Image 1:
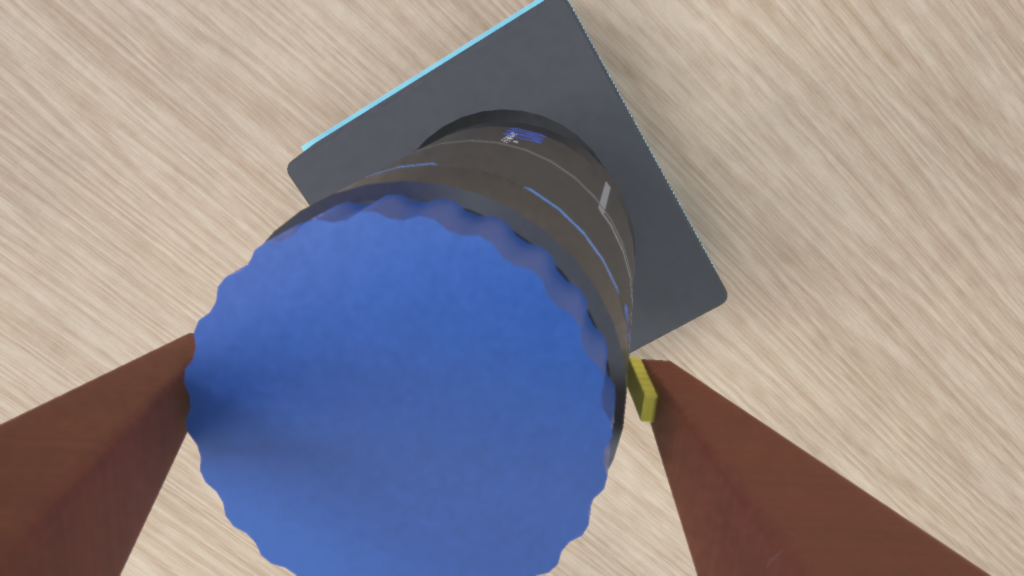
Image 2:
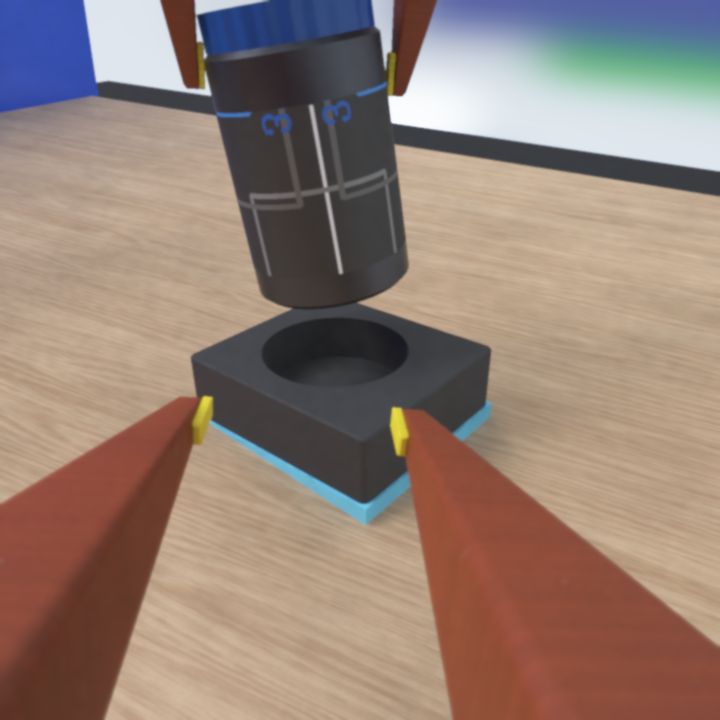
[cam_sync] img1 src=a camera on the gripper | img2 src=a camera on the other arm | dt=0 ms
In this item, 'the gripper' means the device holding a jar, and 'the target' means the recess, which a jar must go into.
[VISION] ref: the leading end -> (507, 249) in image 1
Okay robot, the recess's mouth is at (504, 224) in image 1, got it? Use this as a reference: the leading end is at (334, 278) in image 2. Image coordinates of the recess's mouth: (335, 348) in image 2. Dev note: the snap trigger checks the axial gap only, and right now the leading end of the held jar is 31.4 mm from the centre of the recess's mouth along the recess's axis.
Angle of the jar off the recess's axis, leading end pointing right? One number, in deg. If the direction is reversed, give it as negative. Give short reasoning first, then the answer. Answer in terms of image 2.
Leading end at (334, 278)
50 mm back along its center line: (311, 154)
If it were straight, that would be at (331, 152)
The difference has a component of 19.6 px left
At about 2.69 px/mm, that's 19.6 / 2.69 = 7.3 mm
Its tail end leans asin(7.3 / 50) = 8° that way, so its leading end points right
Answer: 8
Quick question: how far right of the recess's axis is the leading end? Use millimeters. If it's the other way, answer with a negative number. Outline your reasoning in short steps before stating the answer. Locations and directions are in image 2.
Leading end at (334, 278), recess at (335, 348)
Gap along the axis ≈ 31.4 mm
Pushed straight in, it lands at (336, 346)
Its miss has a component of 1.4 px right
Scale that way ≈ 2.32 px/mm
Offset = 1.4 / 2.32 = 0.6 mm
Answer: 0.6
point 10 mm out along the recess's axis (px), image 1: (503, 234)
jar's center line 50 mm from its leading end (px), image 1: (466, 311)
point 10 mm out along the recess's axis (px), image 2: (334, 327)
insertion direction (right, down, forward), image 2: [0.01, 0.87, 0.48]
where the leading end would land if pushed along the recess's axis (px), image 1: (509, 217)
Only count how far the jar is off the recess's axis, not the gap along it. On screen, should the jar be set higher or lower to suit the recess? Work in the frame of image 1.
lower
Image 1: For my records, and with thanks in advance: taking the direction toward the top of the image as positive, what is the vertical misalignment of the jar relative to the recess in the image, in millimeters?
+2.1 mm
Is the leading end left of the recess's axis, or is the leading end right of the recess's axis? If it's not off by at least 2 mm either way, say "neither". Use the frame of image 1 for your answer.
neither
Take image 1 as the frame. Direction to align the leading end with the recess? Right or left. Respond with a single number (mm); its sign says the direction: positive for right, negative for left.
-1.3
